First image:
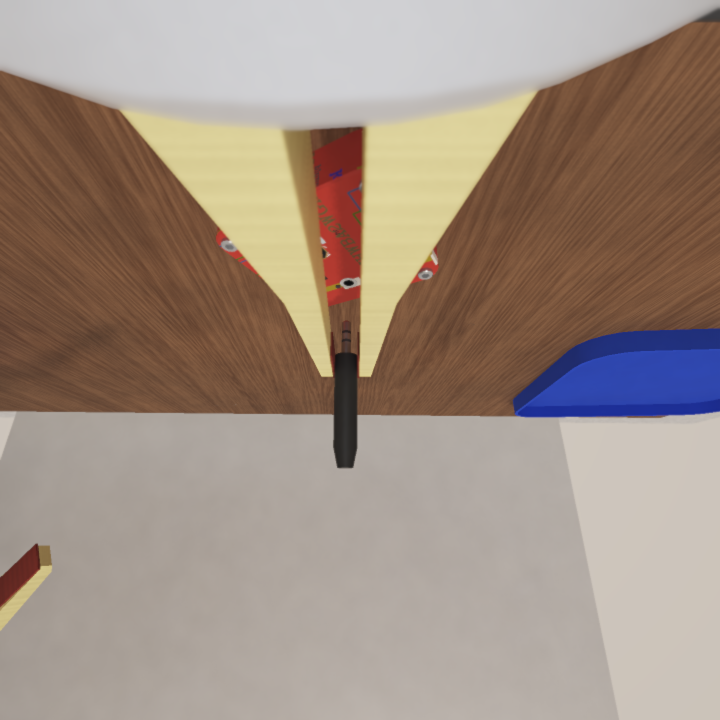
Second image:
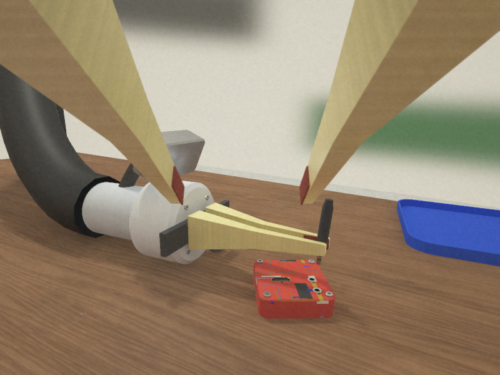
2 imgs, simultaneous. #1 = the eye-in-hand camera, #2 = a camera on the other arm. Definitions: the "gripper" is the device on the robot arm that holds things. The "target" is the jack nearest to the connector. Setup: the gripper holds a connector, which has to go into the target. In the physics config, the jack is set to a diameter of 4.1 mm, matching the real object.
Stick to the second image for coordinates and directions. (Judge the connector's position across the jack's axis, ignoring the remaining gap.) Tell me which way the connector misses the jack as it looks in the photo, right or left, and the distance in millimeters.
Right, 3.8 millimeters
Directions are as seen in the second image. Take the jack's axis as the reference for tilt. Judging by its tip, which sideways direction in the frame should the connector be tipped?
Right
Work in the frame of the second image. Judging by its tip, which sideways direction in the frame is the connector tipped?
Left
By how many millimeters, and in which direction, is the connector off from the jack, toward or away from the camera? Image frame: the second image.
1.5 mm toward the camera
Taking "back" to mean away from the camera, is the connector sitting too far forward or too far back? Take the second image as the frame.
too far forward
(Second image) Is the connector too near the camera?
Yes
